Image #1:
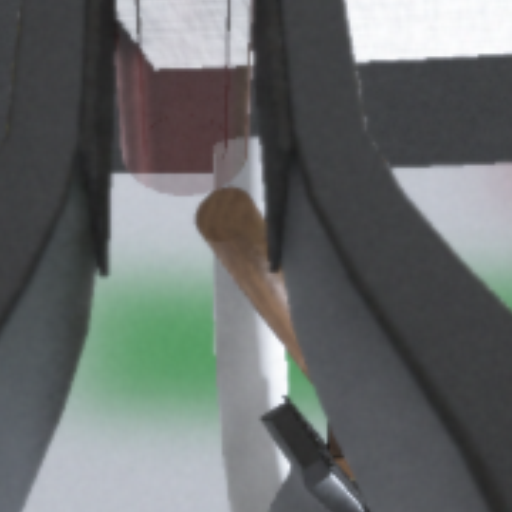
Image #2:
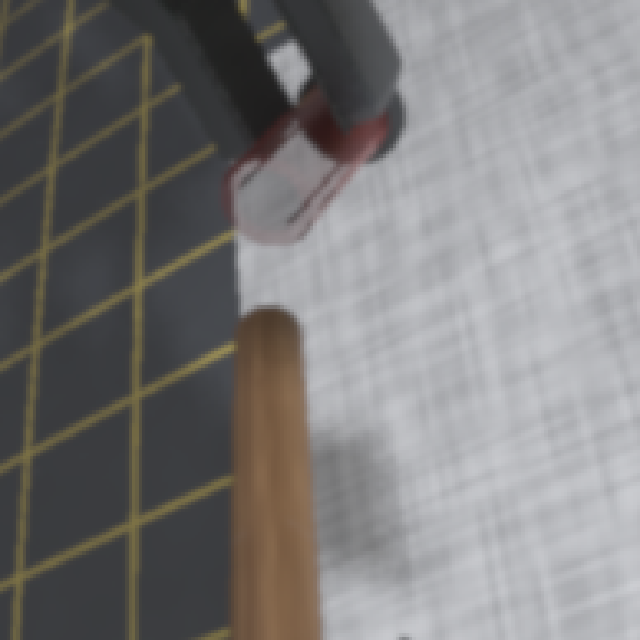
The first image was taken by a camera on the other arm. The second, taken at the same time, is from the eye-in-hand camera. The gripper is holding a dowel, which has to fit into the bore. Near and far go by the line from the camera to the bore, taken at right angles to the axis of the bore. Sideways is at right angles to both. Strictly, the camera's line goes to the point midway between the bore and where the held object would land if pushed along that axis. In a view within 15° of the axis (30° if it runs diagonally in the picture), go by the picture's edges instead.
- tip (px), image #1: (224, 214)
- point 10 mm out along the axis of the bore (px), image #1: (185, 226)
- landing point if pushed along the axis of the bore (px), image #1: (227, 84)

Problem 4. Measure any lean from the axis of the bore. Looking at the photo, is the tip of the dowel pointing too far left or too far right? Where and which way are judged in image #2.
It's pointing too far left.

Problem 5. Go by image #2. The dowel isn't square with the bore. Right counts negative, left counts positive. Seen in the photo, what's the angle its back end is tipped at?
-16°
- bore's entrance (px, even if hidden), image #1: (184, 148)
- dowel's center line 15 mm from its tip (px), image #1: (270, 282)
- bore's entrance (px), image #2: (267, 201)
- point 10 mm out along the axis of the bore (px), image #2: (229, 243)
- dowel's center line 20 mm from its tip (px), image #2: (271, 456)

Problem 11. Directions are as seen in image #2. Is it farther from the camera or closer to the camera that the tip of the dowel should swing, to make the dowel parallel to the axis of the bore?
closer

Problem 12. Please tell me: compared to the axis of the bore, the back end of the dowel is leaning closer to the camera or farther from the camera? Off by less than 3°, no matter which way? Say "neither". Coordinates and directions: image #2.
closer
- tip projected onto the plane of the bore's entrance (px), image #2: (330, 252)
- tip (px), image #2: (268, 334)

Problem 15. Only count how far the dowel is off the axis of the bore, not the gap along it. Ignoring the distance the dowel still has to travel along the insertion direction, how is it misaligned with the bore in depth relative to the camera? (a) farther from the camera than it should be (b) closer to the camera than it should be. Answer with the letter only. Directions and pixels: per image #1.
a
